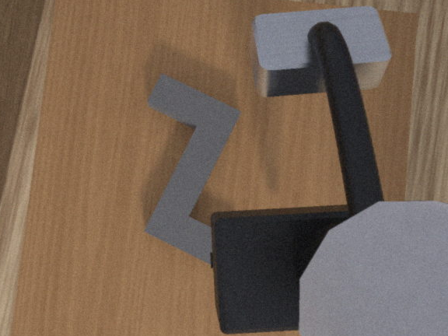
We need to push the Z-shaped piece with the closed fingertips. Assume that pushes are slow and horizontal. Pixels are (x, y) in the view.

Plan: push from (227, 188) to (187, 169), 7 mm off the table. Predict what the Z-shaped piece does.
It slides along with almost no turn.
